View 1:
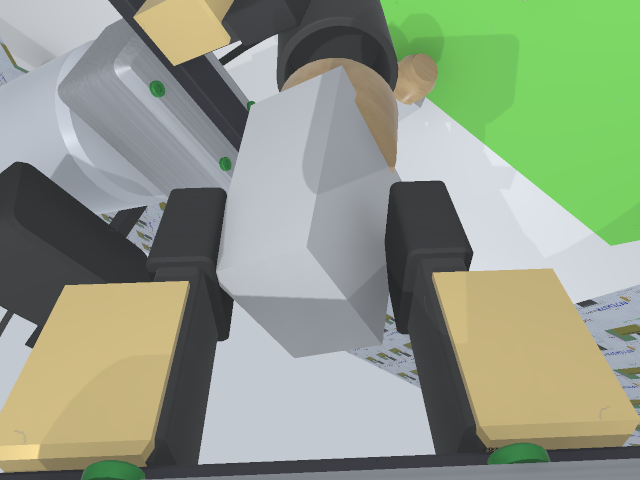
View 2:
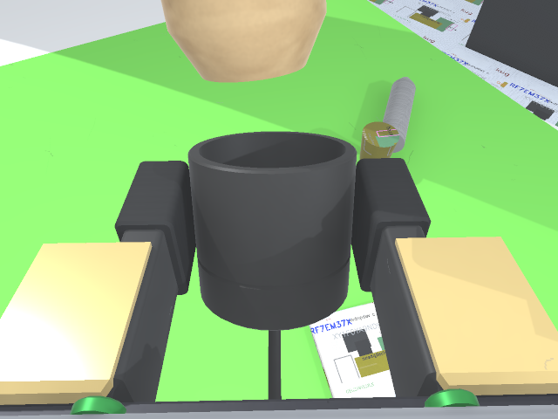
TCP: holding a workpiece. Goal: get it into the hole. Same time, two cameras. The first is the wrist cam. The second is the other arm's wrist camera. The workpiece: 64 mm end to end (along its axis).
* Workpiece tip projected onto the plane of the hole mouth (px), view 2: (255, 145)
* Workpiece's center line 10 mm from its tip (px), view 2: (246, 11)
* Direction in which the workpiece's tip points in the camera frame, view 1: [0.13, -0.73, 0.67]
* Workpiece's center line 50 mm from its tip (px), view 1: (311, 246)

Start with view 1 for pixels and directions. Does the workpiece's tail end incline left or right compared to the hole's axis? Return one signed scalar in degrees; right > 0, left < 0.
-9

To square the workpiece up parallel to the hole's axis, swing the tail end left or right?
Right
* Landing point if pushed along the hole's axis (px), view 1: (337, 66)

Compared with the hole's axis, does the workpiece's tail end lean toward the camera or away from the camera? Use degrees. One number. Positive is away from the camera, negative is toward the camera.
-2

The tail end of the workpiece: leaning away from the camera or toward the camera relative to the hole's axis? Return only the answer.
Toward
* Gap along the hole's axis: 14.8 mm

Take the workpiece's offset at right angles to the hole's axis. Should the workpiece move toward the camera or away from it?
away

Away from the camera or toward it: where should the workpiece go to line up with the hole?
Away from it
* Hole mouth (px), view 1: (337, 78)
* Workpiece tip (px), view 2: (253, 68)
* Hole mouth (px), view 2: (272, 147)
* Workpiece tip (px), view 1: (340, 96)
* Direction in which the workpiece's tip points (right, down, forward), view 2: [0.10, 0.86, 0.50]
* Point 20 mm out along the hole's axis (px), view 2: (271, 39)
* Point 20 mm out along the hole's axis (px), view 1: (342, 121)

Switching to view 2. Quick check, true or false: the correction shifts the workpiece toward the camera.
True
